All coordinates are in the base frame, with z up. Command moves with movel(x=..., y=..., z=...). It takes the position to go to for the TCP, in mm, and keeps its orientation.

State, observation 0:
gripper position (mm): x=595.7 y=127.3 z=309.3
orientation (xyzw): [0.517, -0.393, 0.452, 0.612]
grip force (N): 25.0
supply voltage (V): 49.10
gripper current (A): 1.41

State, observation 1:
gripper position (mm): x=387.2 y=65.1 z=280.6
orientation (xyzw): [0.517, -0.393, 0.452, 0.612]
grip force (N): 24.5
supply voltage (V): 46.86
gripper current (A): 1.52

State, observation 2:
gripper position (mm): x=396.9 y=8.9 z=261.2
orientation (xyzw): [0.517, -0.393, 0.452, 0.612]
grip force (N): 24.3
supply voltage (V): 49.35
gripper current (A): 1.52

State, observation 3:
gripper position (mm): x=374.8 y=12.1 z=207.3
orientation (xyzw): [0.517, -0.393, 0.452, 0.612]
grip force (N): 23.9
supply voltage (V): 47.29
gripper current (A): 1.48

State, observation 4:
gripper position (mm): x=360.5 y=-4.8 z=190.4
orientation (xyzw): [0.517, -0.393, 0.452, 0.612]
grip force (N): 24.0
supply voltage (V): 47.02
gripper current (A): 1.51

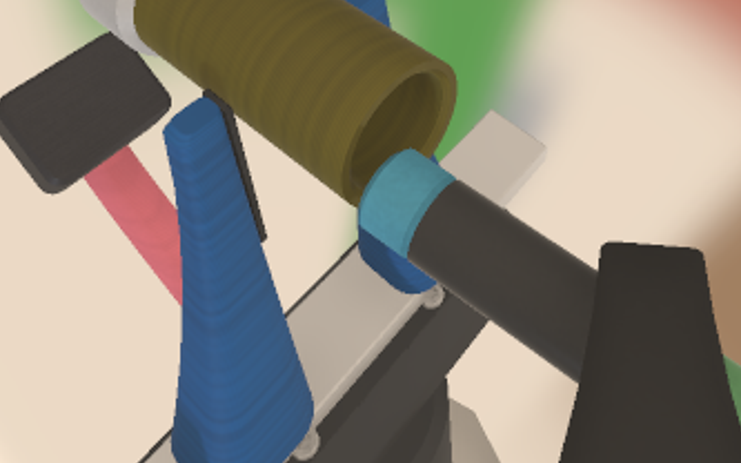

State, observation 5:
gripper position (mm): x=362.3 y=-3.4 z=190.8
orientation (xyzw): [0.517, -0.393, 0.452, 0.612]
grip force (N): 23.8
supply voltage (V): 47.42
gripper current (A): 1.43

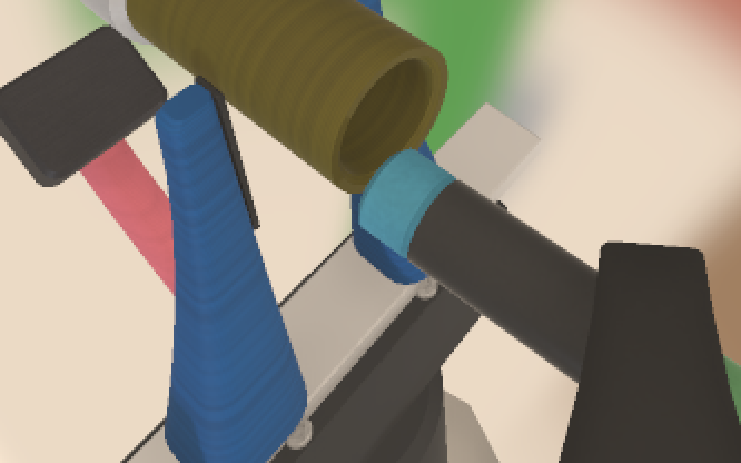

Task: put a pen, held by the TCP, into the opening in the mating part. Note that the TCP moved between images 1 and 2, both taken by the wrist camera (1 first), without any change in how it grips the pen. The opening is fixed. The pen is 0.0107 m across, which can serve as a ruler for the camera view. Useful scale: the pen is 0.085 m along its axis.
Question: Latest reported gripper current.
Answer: 1.43 A
